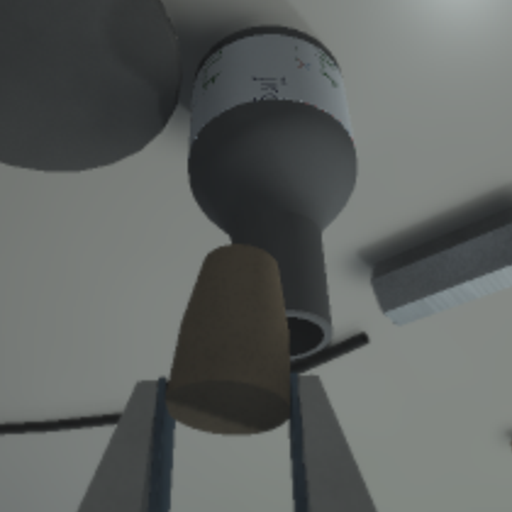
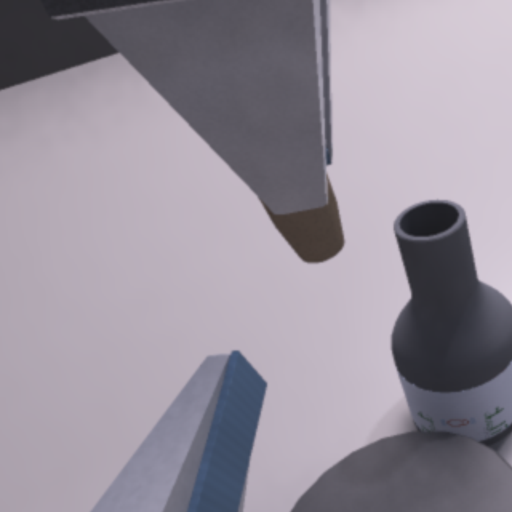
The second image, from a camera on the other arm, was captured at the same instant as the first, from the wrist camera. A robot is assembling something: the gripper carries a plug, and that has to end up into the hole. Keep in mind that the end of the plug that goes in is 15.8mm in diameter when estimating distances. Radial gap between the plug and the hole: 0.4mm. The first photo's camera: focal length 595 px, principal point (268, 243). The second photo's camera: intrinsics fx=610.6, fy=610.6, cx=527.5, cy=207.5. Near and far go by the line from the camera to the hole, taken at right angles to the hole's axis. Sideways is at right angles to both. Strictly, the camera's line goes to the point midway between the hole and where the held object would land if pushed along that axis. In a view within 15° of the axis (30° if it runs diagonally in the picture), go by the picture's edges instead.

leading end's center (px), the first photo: (240, 268)
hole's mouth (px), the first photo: (282, 338)
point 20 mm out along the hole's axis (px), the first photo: (287, 437)
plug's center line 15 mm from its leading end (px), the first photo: (232, 351)
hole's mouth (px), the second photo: (429, 218)
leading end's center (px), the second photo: (321, 247)
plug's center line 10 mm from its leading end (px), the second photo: (308, 218)
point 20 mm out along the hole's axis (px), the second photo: (414, 156)
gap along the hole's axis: 3 mm
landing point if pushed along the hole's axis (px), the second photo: (324, 255)
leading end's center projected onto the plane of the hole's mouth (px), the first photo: (240, 254)
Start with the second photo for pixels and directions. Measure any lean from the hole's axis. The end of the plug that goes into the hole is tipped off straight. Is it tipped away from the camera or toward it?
away
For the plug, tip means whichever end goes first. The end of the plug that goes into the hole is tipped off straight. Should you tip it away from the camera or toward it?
toward
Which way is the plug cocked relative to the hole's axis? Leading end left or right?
right
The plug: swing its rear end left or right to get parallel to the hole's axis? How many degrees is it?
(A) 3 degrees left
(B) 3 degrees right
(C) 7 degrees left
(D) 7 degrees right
B
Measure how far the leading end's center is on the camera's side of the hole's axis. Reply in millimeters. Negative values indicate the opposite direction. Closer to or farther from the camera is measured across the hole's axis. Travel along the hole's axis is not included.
3
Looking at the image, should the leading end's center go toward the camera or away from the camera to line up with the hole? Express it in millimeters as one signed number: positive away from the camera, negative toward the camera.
3
